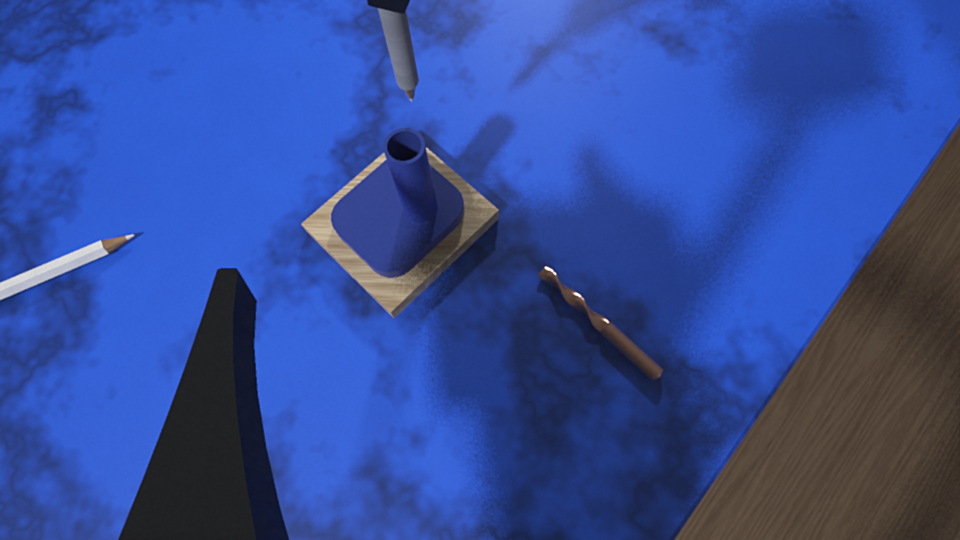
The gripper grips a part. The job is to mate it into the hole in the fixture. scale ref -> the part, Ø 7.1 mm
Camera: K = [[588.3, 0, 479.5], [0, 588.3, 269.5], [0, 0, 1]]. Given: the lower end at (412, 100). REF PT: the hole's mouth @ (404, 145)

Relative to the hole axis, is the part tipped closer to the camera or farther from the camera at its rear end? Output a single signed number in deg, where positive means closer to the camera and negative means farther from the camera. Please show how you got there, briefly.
If it were straight, the part would be seen about 37° from end-on
It's seen about 30° from end-on
Its rear end leans 37 - 30 = 7° closer to the camera, so its lower end points farther from the camera
Answer: 7

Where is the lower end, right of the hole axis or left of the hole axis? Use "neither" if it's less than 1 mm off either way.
right

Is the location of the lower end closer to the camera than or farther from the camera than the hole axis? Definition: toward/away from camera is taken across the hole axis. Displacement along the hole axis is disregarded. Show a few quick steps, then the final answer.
Lower end at (412, 100), hole at (404, 145)
Gap along the axis ≈ 2.8 mm
Pushed straight in, it lands at (413, 105)
Its miss has a component of 37.1 px farther from the camera
Scale that way ≈ 2.51 px/mm
Offset = 37.1 / 2.51 = 14.8 mm
Answer: farther

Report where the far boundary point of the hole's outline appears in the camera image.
(400, 131)

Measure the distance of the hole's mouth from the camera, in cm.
20.3 cm

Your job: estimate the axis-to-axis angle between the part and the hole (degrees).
7 degrees
